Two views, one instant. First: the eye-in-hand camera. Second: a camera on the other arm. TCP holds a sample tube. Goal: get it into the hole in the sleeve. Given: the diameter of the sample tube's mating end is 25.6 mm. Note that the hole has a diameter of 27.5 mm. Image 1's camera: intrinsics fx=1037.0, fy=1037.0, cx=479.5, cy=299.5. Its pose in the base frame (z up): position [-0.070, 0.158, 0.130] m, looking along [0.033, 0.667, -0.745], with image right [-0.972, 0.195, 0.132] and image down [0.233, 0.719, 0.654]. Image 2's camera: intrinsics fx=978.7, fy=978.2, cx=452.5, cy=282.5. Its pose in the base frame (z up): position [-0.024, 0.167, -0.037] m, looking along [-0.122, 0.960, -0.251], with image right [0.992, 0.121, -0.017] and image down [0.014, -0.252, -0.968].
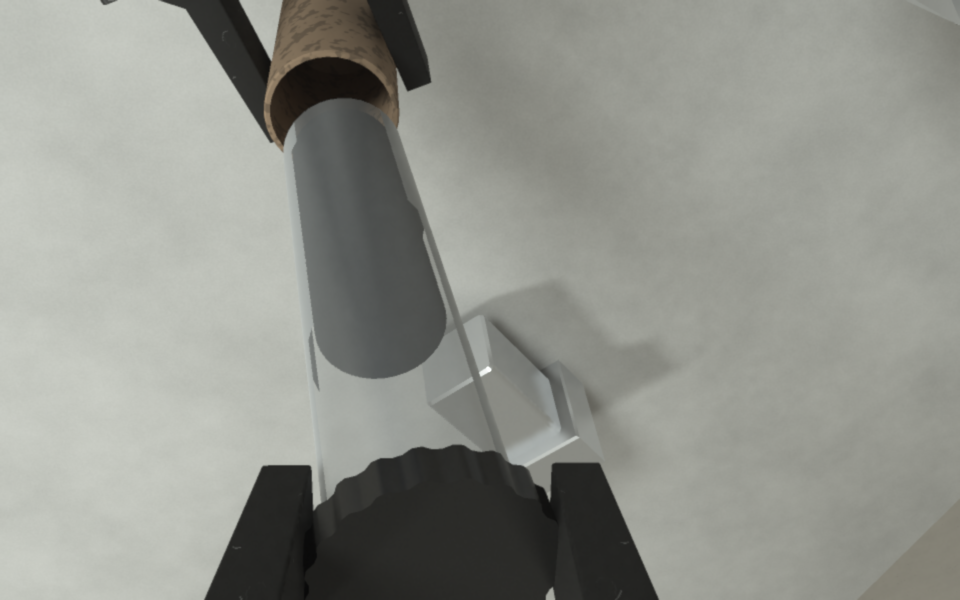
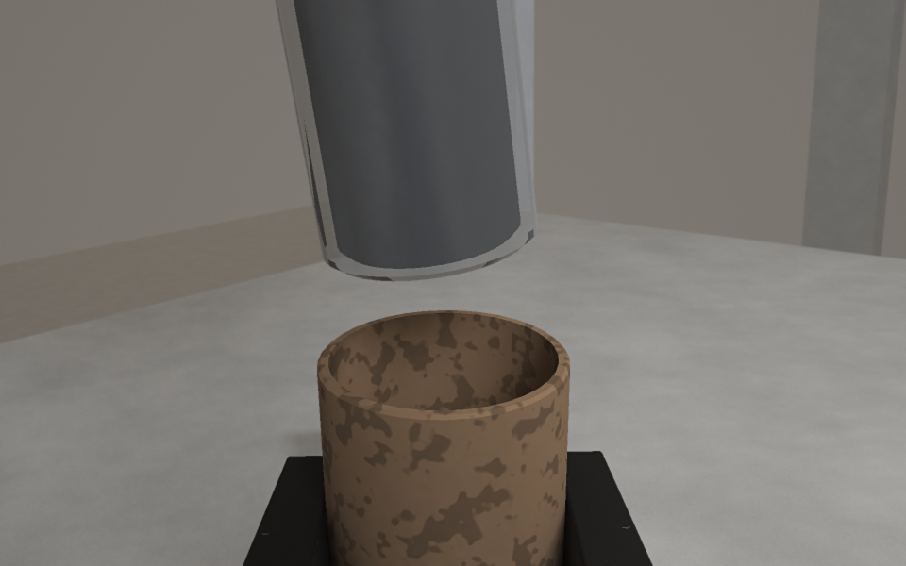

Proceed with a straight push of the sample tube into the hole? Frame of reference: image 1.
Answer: Not yet. Swing the sample tube's tail end 6.1° left and 2.9° away from the camera, pivoting on its tip. Shift the sample tube 2.7 mm left and 2.5 mm towards the camera. Then guide it straight in.
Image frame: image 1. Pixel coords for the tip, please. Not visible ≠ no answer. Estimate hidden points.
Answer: (343, 152)
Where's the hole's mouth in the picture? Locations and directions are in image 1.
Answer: (332, 114)
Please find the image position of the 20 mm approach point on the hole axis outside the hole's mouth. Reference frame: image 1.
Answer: (329, 156)
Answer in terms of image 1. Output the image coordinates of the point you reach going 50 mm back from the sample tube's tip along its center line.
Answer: (369, 272)
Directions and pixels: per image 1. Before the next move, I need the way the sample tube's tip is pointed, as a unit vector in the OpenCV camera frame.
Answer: [-0.20, -0.54, 0.82]
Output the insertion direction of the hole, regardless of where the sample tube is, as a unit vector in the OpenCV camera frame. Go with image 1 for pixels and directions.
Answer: [-0.09, -0.58, 0.81]
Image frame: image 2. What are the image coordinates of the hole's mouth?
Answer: (443, 356)
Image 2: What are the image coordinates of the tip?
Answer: (430, 245)
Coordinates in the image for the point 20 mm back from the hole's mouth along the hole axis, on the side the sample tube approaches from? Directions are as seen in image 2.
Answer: (441, 194)
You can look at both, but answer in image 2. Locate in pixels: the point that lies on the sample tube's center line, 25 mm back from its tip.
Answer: (400, 30)
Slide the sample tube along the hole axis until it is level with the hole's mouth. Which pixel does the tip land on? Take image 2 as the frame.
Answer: (432, 344)
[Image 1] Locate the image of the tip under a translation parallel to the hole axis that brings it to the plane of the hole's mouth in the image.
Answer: (343, 125)
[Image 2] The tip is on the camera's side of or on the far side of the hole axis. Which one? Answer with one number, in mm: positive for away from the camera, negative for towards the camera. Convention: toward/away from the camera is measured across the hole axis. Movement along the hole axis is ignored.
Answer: 3.5
